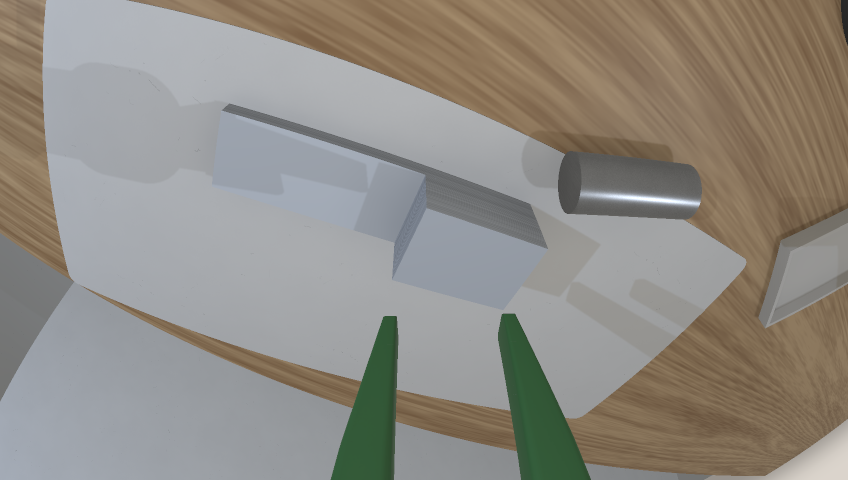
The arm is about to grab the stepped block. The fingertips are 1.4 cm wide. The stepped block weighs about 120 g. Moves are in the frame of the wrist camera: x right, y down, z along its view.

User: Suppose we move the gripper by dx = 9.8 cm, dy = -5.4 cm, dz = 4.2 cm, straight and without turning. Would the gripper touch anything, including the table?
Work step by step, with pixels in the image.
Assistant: Path of the gripper's tip: [449, 326] to [638, 192]
Height above the table: 8.3 cm to 1.8 cm
After 9.8 cm, a finger hits the steel rod at [578, 198].
Answer: Yes
